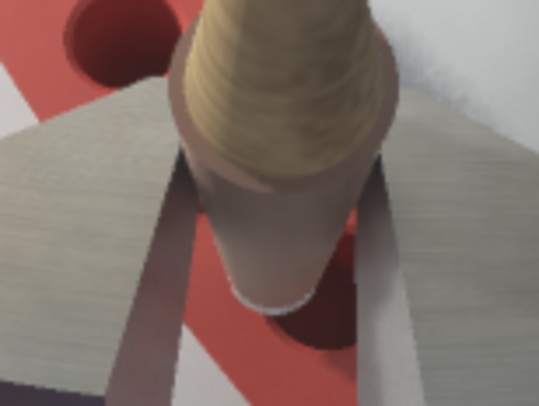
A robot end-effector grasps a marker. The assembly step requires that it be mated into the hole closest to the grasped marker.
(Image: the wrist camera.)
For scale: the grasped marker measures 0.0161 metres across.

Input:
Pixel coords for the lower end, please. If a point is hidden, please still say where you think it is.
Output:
(273, 271)

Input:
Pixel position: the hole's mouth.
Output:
(330, 289)

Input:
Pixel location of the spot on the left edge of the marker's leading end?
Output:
(234, 272)

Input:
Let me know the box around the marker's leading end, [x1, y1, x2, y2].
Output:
[234, 234, 313, 309]

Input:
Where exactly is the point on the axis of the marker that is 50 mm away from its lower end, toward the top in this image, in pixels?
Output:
(276, 222)

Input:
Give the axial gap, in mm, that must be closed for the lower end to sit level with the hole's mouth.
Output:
Unclear from nearly end-on: roughly 0 to 16 mm. A look from the side would help.

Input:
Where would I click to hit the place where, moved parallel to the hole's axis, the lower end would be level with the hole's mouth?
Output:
(273, 276)

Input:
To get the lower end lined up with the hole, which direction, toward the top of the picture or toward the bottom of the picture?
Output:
Down

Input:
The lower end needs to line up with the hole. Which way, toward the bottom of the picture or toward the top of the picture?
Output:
Down

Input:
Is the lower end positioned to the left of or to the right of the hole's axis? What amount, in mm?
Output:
Left, 10.6 mm

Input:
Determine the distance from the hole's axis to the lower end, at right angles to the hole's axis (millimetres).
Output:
10.9 mm

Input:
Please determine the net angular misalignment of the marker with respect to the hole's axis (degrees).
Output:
0°
